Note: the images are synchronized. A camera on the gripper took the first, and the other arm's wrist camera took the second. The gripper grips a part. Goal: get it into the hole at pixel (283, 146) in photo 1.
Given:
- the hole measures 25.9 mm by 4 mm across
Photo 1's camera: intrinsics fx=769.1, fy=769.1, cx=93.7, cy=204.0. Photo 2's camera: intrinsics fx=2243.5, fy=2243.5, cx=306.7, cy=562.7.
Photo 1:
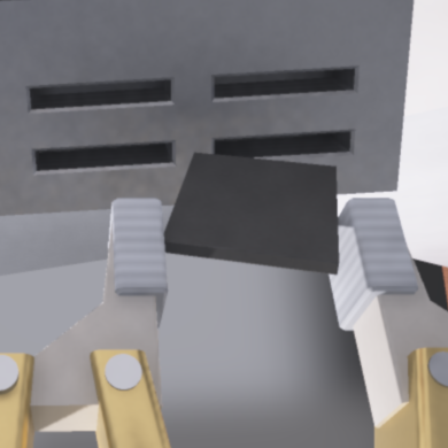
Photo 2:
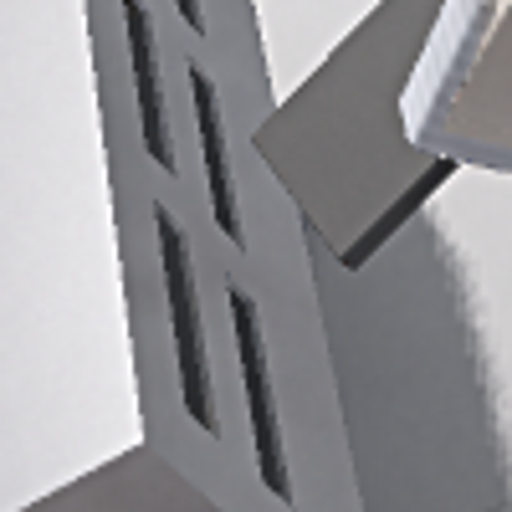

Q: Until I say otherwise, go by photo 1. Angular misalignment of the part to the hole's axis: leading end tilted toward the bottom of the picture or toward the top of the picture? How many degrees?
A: up, 7 degrees

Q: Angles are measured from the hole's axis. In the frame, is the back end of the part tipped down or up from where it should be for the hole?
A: down

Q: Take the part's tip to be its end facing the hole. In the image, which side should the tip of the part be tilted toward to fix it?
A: Left

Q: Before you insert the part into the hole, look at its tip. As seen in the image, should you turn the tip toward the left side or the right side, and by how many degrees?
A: The left side, 17 degrees

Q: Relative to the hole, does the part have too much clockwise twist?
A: Yes.

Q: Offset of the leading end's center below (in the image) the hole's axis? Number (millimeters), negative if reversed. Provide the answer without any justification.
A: -1

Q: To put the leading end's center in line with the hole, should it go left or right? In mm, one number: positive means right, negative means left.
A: 7

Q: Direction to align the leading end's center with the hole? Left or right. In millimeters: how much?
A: right, 7 mm

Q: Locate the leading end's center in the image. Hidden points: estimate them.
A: (263, 164)

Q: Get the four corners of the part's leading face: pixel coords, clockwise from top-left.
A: (194, 151), (336, 165), (334, 177), (193, 162)

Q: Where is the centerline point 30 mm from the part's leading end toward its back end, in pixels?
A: (248, 250)

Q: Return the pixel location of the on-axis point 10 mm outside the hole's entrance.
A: (297, 162)

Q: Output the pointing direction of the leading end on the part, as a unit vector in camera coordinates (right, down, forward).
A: [0.26, -0.44, 0.86]

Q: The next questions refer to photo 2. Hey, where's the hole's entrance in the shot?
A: (185, 315)

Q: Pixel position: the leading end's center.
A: (298, 202)

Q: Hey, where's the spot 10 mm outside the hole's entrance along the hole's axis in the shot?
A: (279, 262)

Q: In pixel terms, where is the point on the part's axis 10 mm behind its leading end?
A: (377, 121)

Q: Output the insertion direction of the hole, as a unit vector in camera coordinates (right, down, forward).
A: [-0.84, 0.43, 0.34]

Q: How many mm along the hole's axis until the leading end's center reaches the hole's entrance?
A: 13 mm

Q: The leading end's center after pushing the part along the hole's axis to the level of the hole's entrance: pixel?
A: (183, 269)

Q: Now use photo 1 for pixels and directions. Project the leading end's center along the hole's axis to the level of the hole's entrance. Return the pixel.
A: (247, 144)
